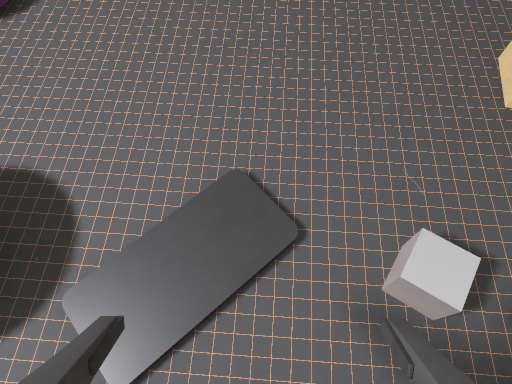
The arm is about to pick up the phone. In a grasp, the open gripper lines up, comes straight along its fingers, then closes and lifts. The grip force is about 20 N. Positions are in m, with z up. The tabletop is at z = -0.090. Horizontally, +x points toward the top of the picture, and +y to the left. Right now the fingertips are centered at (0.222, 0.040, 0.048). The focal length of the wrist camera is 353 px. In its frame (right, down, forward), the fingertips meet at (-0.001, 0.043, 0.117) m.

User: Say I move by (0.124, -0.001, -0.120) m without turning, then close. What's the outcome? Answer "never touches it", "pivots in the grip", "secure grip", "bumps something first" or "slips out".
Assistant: never touches it

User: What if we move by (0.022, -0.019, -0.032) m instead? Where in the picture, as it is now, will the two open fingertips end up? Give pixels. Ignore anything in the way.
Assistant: (199, 278) and (393, 280)

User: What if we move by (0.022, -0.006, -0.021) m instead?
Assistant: (165, 271) and (371, 273)

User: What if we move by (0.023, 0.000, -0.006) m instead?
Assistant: (140, 258) and (366, 260)

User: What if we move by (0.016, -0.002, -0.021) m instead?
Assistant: (152, 286) and (363, 287)
